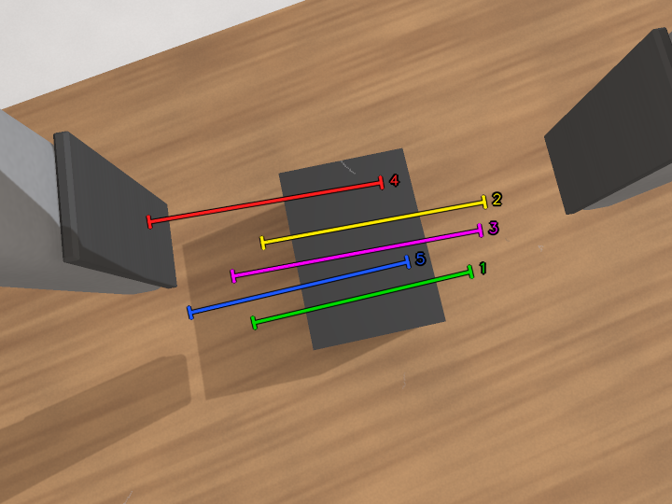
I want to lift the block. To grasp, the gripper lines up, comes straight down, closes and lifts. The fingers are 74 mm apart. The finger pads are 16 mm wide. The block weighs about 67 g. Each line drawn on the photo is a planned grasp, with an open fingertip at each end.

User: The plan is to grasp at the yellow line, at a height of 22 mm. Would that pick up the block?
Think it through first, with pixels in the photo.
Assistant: Open fingertips: (262, 242) and (484, 202)
Way in: clear.
The fingers overlap it by 13 mm from their tips.
Width at the pads: 39 mm
Once gripped, the pads press on it head-on.
Weight: about 67 g
Center of mass: (358, 253), 9 mm horizontally from the middle of where it's gripped
The pads can hold that.
Answer: Yes.
